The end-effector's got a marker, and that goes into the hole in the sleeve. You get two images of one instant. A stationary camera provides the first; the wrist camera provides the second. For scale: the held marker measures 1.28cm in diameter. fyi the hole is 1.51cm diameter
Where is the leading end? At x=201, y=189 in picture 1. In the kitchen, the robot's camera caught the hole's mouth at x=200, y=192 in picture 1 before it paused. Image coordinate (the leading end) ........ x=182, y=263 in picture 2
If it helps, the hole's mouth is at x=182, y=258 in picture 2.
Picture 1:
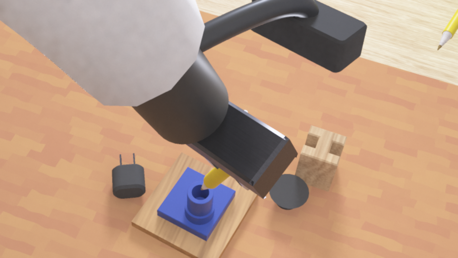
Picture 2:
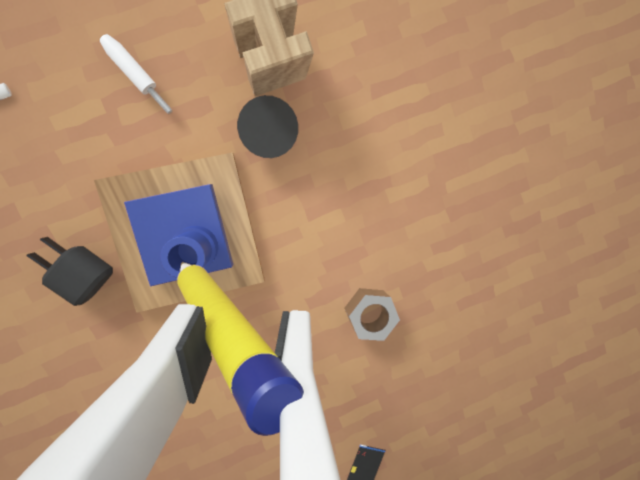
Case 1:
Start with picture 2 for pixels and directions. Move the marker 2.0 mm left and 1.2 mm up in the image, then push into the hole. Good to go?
No. Tilt the marker's rear end 22 degrees left and 3 degrees up in the image, pivoting on its leading end. Then make that move, and push it straight in.

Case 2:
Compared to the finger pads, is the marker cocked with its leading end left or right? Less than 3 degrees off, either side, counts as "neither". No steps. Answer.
Left

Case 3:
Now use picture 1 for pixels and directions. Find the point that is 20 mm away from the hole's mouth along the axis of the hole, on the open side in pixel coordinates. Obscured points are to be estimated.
x=201, y=180

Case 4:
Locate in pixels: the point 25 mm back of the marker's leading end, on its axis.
x=209, y=182

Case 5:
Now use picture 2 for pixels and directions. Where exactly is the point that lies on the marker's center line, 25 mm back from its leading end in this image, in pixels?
x=191, y=277

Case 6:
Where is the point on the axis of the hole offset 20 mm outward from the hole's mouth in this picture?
x=172, y=266

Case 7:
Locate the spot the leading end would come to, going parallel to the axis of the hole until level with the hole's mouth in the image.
x=186, y=260

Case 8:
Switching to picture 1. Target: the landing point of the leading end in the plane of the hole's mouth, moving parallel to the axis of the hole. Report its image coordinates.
x=201, y=194
